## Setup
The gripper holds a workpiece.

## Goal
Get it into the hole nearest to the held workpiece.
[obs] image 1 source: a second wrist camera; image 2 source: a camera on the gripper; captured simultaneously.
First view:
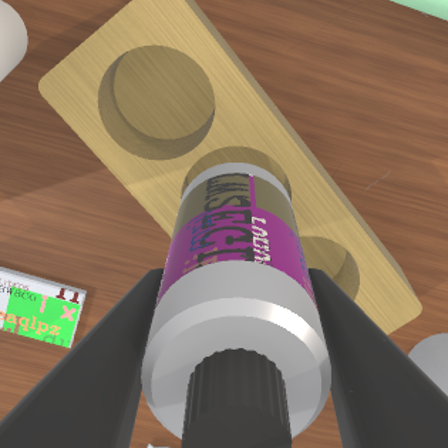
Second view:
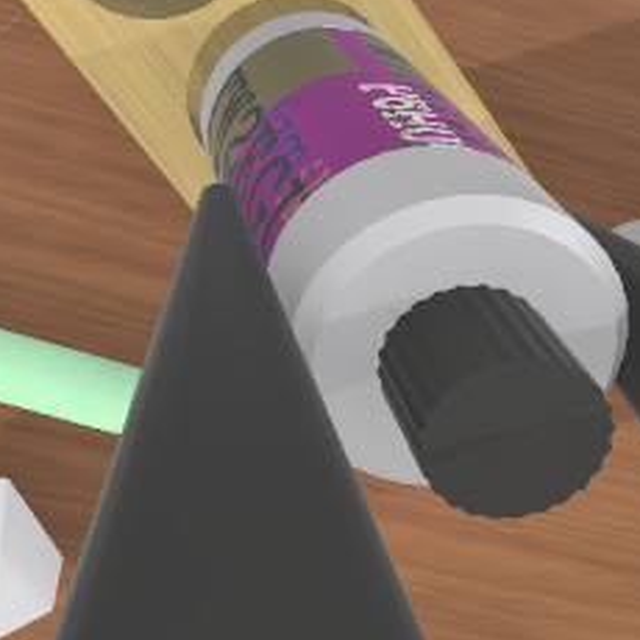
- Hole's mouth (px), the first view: [236, 199]
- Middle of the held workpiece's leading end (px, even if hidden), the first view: [235, 213]
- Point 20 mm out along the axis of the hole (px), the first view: [236, 228]
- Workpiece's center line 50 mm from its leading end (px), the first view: [236, 318]
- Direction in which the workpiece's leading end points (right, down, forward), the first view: [0.00, -0.32, 0.95]
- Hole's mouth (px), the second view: [289, 92]
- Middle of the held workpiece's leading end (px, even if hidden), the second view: [302, 109]
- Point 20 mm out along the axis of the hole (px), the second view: [317, 137]
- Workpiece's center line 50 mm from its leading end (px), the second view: [400, 262]
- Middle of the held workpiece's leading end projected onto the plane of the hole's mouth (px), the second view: [290, 90]
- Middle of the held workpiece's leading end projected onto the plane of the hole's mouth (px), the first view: [235, 200]
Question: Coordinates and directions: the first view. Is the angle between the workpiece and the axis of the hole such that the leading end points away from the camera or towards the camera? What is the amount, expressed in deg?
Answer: 0°
